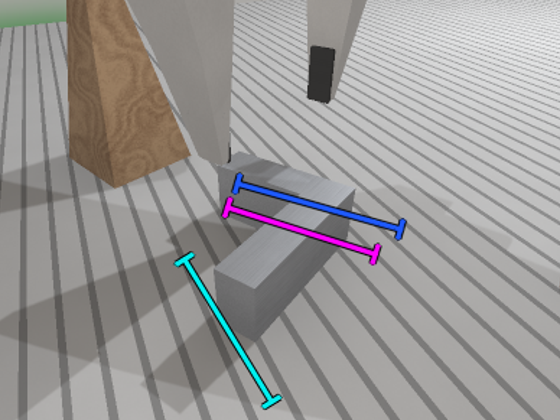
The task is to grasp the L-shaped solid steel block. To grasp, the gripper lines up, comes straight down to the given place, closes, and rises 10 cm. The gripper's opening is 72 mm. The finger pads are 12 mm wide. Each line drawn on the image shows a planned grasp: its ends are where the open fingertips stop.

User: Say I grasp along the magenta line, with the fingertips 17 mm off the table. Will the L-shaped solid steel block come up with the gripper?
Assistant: Yes
